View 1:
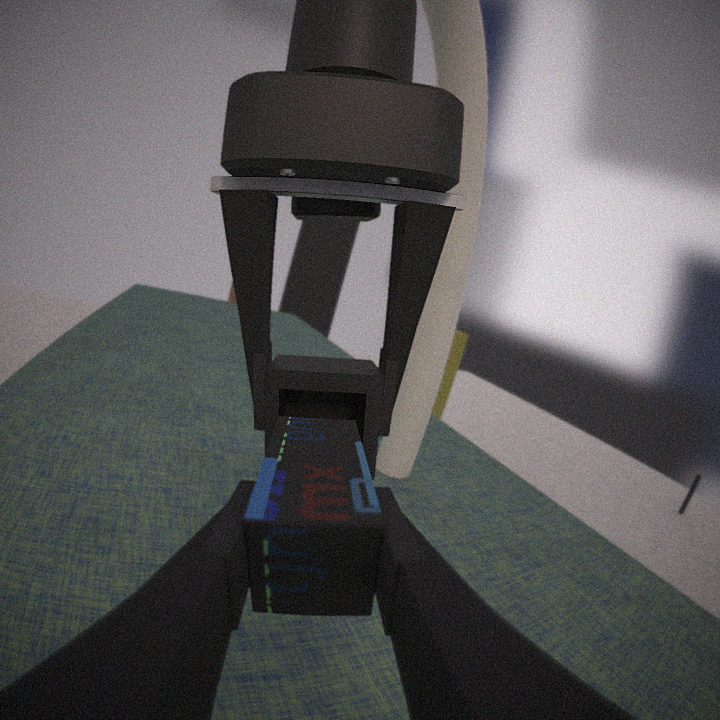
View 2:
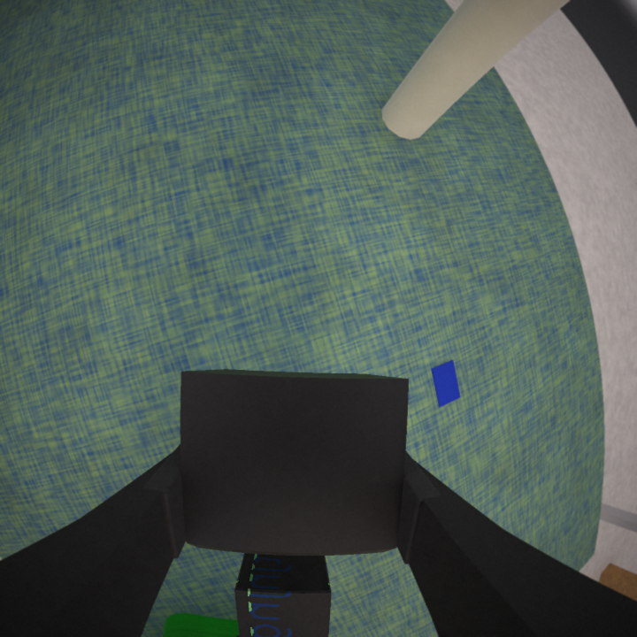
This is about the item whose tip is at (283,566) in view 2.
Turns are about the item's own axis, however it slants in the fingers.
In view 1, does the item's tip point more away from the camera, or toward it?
Away
